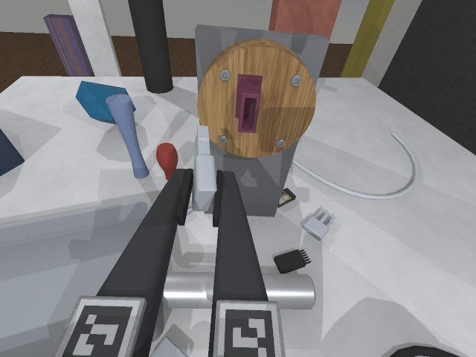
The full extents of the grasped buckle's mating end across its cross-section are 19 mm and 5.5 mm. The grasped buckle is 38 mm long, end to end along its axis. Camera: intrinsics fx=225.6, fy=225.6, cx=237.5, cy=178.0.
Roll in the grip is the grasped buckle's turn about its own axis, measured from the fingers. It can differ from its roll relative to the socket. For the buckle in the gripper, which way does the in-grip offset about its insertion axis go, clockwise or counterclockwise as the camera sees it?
clockwise

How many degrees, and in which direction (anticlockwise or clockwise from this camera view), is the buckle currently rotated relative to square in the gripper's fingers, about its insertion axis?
12°, clockwise

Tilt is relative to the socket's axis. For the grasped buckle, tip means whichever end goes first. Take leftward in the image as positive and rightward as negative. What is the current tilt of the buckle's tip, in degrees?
9°

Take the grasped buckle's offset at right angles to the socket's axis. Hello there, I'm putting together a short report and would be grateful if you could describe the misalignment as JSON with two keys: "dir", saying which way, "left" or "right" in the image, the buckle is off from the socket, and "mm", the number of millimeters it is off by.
{"dir": "left", "mm": 25.2}

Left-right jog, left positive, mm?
-25.2 mm

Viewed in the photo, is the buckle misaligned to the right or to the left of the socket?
Left

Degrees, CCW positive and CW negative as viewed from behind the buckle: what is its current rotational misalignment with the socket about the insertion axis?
-10°

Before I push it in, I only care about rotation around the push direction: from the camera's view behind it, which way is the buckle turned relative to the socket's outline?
Clockwise

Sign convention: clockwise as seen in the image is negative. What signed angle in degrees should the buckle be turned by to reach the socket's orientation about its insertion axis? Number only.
10

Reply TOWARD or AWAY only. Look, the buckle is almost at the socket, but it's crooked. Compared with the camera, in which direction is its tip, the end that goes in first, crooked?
TOWARD

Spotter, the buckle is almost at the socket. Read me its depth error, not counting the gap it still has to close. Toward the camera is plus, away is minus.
-7.4 mm

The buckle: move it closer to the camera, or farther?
Closer

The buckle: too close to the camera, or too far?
Too far
